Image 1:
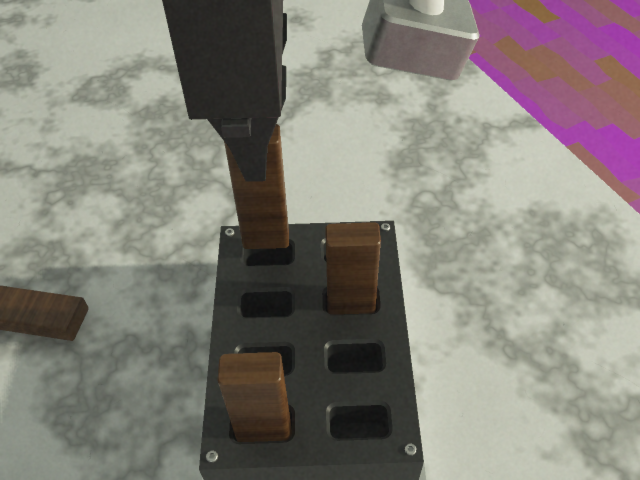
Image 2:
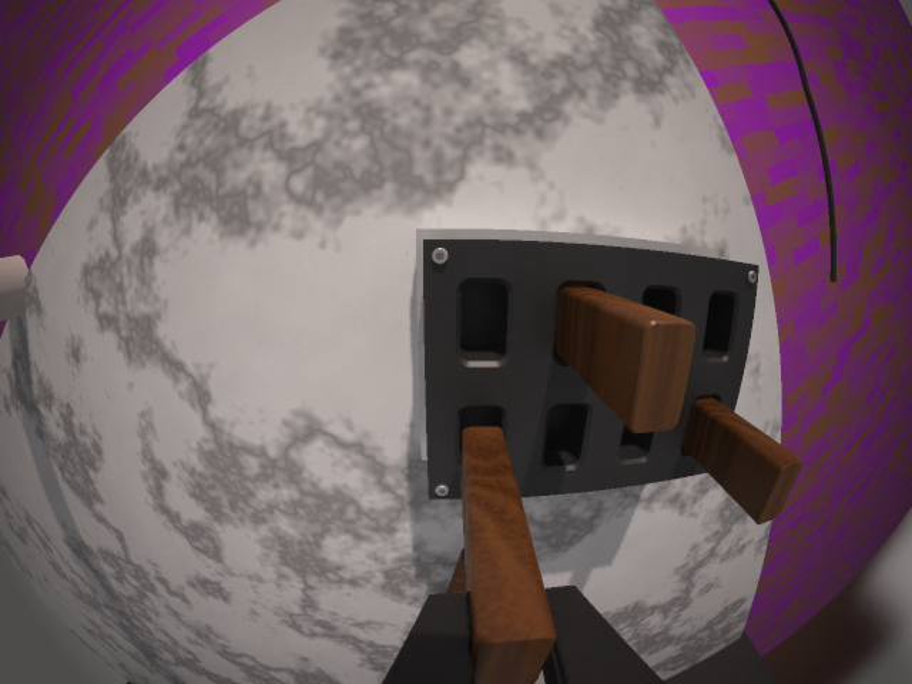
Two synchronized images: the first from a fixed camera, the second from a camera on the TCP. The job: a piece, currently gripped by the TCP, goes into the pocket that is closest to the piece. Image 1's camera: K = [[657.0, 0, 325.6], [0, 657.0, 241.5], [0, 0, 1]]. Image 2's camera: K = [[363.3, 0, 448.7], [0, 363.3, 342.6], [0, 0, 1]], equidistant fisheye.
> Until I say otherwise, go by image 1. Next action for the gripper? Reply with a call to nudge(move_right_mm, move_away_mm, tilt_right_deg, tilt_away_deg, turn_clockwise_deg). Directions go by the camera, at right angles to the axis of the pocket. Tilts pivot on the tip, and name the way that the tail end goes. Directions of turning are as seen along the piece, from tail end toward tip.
nudge(-0.1, -0.7, 0, 0, 0)

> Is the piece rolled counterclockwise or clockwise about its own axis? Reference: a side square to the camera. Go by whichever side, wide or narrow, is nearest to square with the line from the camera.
clockwise
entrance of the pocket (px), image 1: (267, 252)
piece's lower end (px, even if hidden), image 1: (266, 239)
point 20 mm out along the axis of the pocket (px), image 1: (264, 229)
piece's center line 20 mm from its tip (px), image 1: (262, 215)
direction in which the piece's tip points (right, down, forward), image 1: [0.01, 0.62, 0.78]
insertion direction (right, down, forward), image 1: [0.02, 0.62, 0.78]
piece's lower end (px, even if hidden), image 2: (481, 457)
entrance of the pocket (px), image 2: (480, 442)
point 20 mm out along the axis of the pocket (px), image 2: (485, 473)
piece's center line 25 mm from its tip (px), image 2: (487, 503)
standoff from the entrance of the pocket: 0.0106 m
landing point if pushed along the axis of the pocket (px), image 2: (478, 442)
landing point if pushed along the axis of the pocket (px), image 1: (267, 251)
